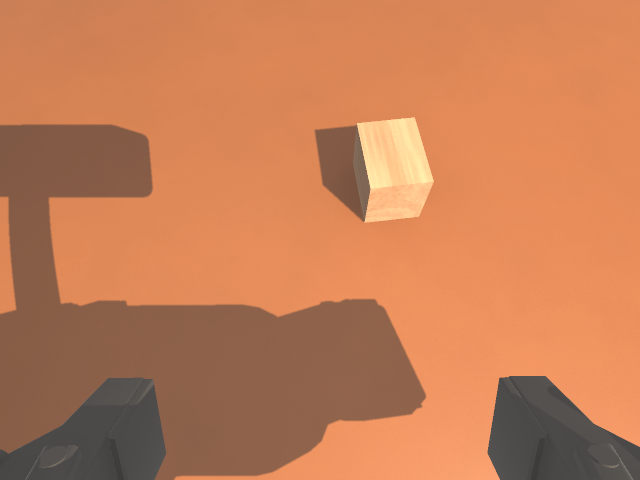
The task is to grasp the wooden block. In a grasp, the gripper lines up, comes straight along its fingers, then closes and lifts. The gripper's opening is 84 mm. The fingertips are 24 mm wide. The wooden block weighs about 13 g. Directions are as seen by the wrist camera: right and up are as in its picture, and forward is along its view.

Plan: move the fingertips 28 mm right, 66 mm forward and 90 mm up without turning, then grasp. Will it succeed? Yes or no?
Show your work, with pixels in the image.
Open fingertips: [289, 133] and [489, 131]
Their height above the table: 22 mm
Way in: clear.
The fingers overlap it by 18 mm from their tips.
Width at the pads: 26 mm
Once gripped, the pads press on it head-on.
Weight: about 13 g
Center of mass: [388, 171]
The pads can hold that.
Answer: Yes
